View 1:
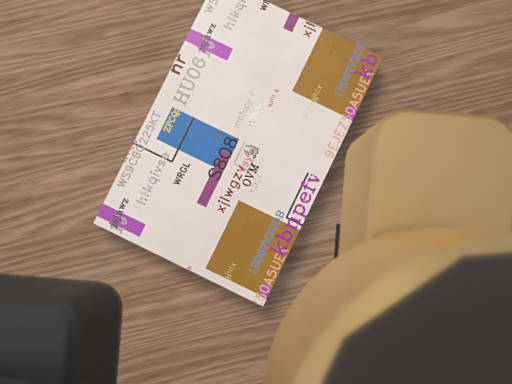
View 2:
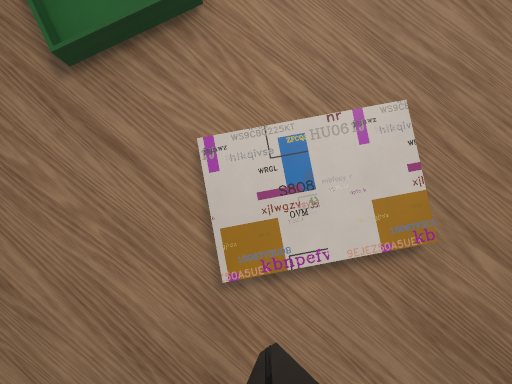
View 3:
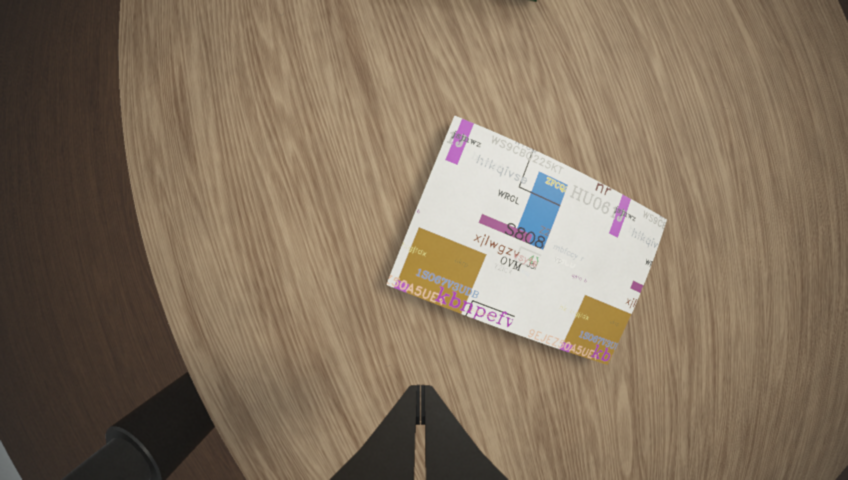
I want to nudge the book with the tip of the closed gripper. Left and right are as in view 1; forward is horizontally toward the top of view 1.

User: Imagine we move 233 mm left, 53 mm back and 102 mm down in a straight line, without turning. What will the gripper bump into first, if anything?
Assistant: Nothing
